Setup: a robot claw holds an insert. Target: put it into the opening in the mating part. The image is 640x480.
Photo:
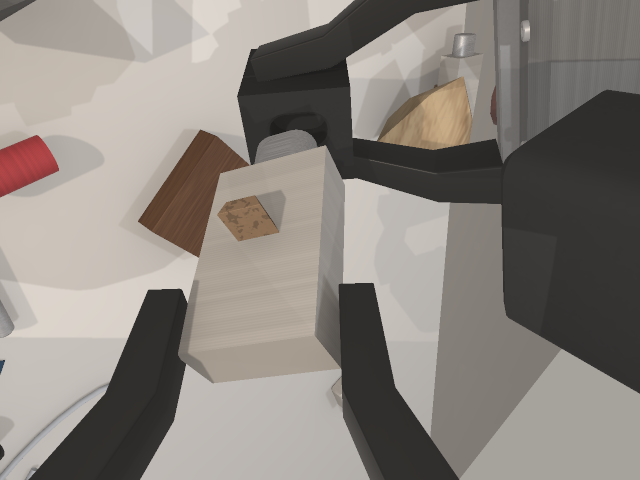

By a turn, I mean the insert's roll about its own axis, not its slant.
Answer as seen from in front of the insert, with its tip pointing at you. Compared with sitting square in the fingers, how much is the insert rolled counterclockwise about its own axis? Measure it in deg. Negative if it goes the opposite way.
-18.2
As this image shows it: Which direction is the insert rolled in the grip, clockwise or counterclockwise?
counterclockwise
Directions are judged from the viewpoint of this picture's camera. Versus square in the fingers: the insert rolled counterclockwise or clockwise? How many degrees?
counterclockwise, 18.2°
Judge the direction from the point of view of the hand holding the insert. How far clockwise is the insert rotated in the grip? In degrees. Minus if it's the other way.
-18.2
